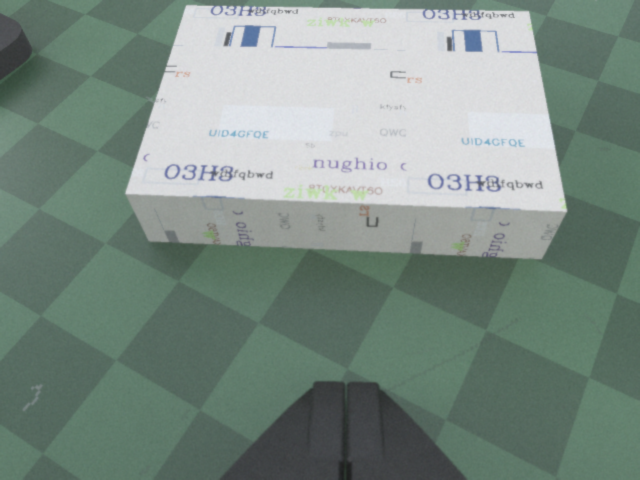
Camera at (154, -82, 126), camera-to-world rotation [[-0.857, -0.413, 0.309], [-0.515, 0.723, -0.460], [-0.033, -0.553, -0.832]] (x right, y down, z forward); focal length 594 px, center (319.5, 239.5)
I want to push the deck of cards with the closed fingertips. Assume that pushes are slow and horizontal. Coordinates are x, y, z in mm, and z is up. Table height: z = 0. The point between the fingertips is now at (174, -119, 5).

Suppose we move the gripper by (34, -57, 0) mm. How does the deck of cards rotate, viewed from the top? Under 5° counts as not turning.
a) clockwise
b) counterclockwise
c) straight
c
